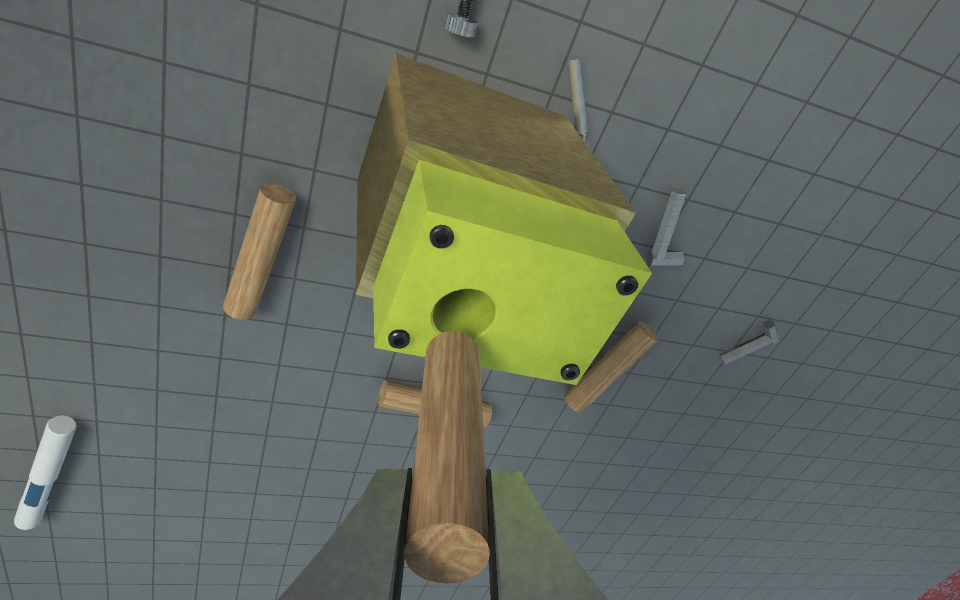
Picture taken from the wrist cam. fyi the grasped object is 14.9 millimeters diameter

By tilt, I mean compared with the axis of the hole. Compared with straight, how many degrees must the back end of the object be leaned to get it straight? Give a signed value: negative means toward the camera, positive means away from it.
+13°

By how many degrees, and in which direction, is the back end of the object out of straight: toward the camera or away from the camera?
13°, toward the camera

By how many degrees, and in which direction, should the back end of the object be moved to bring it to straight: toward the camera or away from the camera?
13°, away from the camera

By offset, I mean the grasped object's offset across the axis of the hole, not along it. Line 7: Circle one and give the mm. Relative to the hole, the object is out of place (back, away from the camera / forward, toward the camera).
Back, away from the camera, 6.4 mm

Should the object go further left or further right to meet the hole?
right

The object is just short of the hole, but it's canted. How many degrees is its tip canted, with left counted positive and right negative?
-6°
